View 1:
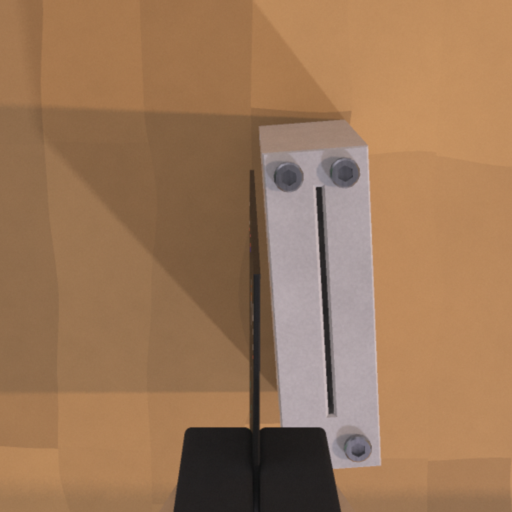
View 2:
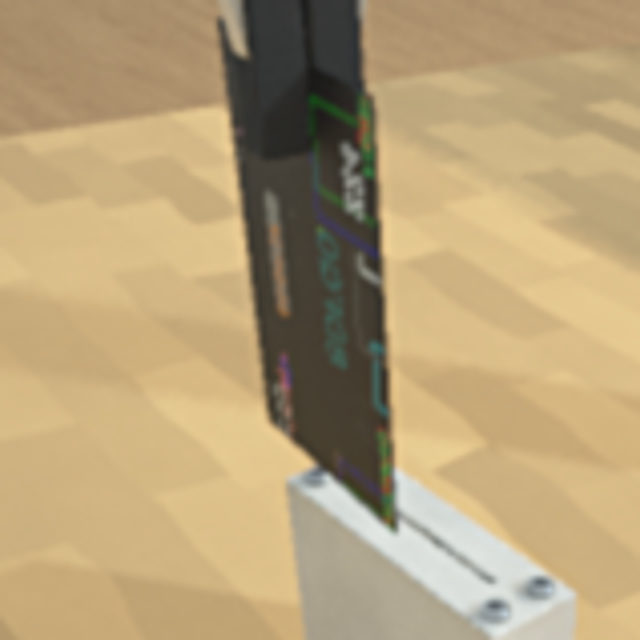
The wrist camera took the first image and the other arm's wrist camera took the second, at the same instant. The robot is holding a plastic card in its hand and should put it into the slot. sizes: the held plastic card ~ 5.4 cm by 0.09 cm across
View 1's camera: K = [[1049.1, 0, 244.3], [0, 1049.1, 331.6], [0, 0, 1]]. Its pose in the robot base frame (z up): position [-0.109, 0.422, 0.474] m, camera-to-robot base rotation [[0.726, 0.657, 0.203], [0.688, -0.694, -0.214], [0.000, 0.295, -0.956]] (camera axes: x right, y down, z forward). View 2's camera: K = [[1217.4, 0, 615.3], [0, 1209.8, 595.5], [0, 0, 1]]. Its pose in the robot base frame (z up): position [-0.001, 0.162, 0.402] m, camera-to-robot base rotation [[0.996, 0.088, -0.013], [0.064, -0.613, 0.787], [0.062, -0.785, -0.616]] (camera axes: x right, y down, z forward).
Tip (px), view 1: (251, 296)
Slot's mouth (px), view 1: (325, 304)
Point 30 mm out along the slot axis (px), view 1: (336, 344)
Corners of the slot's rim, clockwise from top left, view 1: (316, 191), (322, 191), (334, 411), (328, 411)
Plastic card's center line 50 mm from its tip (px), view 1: (253, 376)
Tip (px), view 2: (329, 474)
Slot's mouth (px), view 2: (416, 526)
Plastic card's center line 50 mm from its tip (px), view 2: (308, 253)
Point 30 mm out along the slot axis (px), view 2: (411, 410)
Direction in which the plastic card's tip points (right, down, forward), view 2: [-0.07, 0.78, 0.62]
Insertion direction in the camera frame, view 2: [-0.06, 0.79, 0.62]
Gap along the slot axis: 16.6 mm
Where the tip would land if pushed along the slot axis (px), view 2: (335, 537)
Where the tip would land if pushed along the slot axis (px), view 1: (251, 277)

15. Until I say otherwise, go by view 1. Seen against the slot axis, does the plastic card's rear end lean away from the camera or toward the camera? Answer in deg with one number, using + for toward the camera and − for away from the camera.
0

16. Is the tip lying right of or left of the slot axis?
Left

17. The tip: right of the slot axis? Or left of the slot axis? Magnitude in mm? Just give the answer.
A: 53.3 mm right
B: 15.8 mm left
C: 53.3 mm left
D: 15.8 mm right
B

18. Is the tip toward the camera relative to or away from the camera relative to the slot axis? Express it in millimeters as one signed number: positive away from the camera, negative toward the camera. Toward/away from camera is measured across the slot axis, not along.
-9.2

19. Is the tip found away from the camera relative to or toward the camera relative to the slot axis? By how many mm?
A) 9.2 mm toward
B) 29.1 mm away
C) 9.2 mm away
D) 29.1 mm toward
A

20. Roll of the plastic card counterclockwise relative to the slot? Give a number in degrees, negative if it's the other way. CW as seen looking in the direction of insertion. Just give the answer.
-4

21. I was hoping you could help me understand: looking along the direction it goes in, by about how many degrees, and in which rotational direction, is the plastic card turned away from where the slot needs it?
4° clockwise
